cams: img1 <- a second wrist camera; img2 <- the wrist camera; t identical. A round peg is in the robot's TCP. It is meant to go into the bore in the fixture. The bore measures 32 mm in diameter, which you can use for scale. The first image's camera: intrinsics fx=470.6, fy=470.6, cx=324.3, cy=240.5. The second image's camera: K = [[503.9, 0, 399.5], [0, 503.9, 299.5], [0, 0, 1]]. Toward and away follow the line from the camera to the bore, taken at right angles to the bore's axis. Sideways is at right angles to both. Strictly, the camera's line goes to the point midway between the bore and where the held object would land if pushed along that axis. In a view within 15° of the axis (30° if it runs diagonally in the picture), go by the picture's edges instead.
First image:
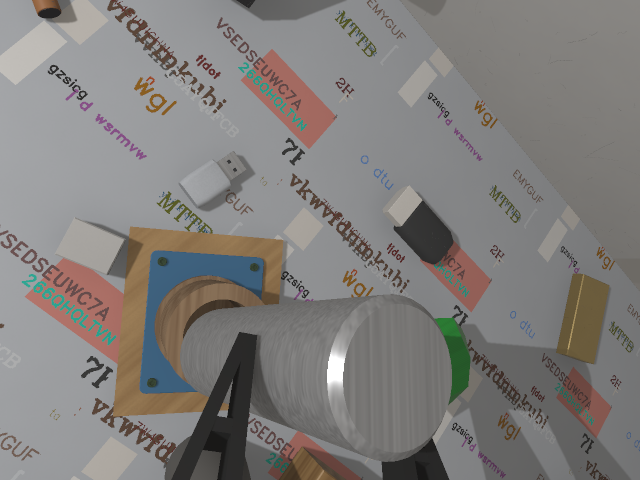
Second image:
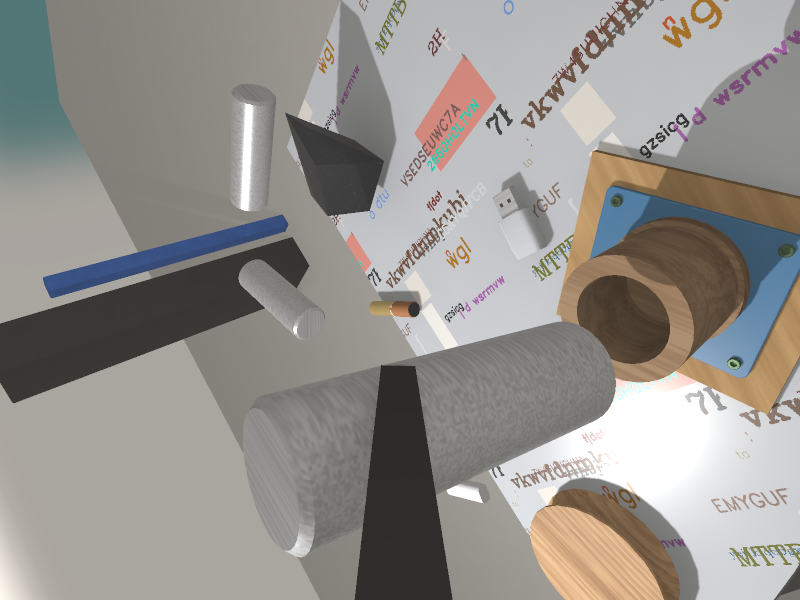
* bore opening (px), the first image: (221, 336)
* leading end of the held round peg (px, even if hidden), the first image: (222, 352)
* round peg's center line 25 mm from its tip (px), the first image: (249, 356)
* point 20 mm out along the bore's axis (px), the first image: (231, 344)
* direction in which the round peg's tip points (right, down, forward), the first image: [-0.54, 0.15, 0.83]
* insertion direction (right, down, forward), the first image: [-0.39, 0.04, 0.92]
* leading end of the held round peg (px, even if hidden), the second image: (571, 371)
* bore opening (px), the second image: (620, 320)
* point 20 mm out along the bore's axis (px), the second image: (589, 342)
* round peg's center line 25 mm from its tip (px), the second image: (517, 390)
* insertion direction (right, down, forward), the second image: [0.74, -0.33, 0.59]
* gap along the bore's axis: 30.4 mm
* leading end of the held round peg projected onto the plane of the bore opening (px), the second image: (619, 334)
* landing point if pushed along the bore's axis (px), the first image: (208, 339)
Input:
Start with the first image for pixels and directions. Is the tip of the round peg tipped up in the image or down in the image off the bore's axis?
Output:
down
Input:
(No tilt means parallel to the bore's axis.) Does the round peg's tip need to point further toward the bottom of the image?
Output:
No
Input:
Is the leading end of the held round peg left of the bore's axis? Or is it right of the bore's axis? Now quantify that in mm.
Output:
5.3 mm left
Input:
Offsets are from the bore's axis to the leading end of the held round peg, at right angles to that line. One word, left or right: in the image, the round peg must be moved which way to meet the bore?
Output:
right
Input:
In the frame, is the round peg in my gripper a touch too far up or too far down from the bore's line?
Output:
down
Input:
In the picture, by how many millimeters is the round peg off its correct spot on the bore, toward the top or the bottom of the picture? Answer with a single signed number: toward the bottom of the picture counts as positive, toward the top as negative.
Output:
+0.7 mm
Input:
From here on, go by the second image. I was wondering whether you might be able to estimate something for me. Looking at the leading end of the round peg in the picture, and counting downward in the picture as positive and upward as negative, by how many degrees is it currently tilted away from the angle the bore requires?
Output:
+11°
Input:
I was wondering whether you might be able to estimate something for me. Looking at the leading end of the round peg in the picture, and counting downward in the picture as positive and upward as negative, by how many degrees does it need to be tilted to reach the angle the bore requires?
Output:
-11°
